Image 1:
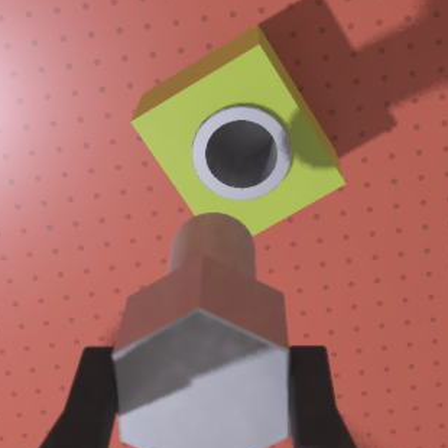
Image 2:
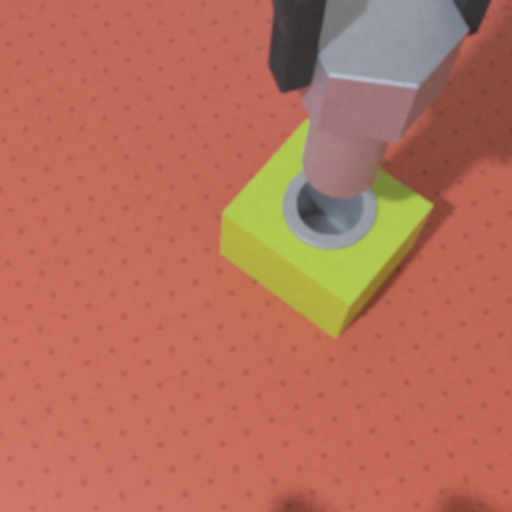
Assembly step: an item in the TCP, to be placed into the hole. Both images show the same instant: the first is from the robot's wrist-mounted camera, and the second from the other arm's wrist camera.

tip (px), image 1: [213, 250]
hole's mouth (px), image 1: [241, 154]
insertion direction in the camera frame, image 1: [0.00, -0.31, 0.95]
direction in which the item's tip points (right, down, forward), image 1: [0.00, -0.31, 0.95]
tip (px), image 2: [340, 163]
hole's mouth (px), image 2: [329, 204]
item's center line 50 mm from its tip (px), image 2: [374, 42]
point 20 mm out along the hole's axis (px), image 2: [338, 172]
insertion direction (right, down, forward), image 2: [0.02, 0.30, 0.95]
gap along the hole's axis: 44.0 mm
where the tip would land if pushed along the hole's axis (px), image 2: [320, 236]
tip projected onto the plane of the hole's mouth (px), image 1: [218, 183]
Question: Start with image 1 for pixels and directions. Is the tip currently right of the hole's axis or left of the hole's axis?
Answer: left
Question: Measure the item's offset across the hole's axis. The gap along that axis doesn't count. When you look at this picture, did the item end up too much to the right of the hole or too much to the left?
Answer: left
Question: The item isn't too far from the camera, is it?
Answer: Yes, it is.
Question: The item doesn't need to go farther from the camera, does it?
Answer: No, it doesn't.
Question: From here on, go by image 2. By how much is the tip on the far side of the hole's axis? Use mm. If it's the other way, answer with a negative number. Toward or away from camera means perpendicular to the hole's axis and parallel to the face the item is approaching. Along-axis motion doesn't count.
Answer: -11.4
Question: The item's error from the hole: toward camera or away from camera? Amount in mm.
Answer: Toward camera, 11.4 mm.
